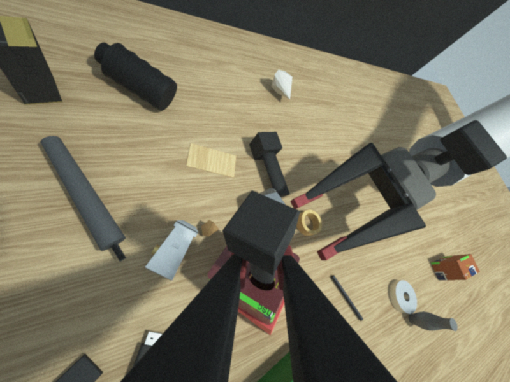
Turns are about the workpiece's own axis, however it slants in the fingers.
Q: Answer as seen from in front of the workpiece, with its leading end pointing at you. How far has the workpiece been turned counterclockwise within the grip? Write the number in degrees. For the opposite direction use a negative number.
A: +28

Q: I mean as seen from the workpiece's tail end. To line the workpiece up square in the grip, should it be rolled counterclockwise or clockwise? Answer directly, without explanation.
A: counterclockwise

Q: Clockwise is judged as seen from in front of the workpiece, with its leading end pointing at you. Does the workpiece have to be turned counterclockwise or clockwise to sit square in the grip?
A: clockwise
